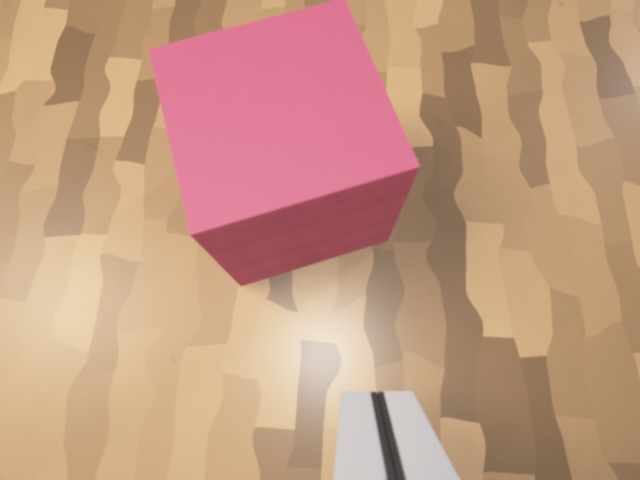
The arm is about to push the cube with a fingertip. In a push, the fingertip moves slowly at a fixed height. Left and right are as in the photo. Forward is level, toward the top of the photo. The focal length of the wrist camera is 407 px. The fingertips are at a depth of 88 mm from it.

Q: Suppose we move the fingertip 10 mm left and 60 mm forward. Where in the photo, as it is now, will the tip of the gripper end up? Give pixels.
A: (329, 188)

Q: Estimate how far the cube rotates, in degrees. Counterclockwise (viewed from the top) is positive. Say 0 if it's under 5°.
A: 15
